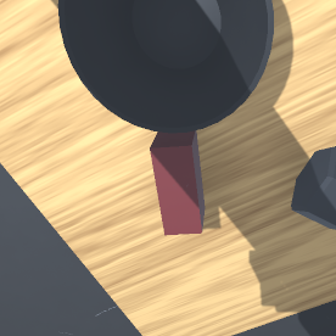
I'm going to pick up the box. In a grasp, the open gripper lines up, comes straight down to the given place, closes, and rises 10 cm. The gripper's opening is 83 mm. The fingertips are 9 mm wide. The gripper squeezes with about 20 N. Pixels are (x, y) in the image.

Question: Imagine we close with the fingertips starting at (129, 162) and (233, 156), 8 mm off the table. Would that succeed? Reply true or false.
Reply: true
